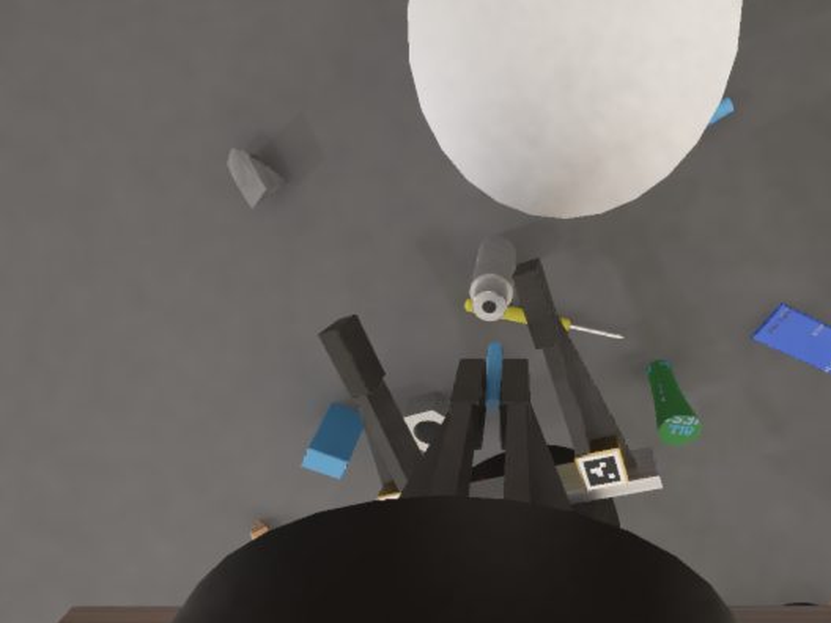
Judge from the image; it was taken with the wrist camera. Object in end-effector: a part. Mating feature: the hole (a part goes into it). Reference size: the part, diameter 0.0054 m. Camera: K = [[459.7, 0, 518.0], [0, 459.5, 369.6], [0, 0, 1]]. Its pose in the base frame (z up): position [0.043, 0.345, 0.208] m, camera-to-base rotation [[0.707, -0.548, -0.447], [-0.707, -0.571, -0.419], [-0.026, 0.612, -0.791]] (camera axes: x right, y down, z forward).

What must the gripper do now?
Swing the part's tail end 3.0° left and 2.1° towards the camera, pivoting on its leading end. Shift the part 4.3 mm left and 6.3 mm towards the camera. Then slide it straight in.
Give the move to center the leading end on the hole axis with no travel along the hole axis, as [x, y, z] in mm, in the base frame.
[2.5, 7.2, 0.0]
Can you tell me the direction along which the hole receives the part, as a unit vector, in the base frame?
[0.00, 0.00, -1.00]
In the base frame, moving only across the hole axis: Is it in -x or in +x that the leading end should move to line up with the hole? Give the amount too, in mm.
2.5 mm +x
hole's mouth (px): (489, 307)
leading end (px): (495, 348)
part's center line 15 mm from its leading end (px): (494, 374)
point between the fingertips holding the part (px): (494, 380)
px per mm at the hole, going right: 2.6
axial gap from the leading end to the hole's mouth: 18.1 mm
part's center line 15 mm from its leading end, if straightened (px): (492, 373)
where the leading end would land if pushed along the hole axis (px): (498, 322)
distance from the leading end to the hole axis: 7.6 mm
